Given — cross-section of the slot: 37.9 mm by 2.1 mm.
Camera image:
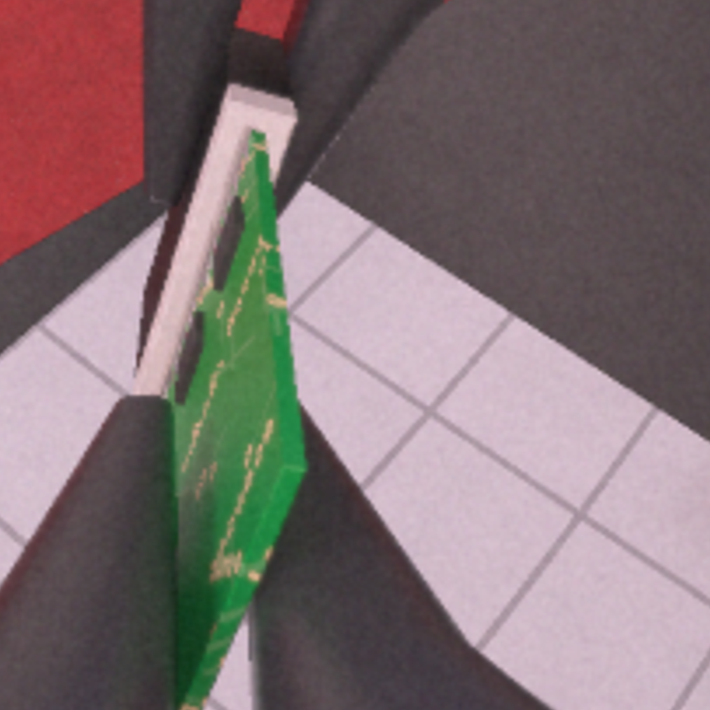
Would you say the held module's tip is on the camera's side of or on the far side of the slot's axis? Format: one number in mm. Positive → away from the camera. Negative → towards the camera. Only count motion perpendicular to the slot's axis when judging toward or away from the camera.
-3.6
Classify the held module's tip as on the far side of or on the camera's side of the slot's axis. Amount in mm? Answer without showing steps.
camera's side, 3.6 mm
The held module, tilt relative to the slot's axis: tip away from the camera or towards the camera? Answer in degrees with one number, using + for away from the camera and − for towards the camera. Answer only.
0
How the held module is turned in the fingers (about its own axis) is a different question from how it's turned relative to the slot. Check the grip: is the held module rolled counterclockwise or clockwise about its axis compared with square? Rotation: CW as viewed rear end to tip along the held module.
clockwise
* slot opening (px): (209, 273)
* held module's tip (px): (210, 277)
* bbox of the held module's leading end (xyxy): [159, 129, 265, 410]
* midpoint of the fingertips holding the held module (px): (208, 450)
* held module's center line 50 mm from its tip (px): (210, 546)
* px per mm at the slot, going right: 8.2
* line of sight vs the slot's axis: 26°
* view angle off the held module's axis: 26°
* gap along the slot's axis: 8.4 mm
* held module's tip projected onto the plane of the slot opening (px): (210, 247)
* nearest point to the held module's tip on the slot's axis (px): (209, 304)
